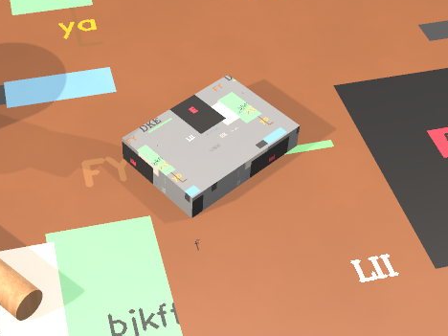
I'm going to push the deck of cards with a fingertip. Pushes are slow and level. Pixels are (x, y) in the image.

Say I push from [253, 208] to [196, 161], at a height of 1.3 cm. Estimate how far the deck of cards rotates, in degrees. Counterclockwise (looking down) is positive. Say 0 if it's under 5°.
-22
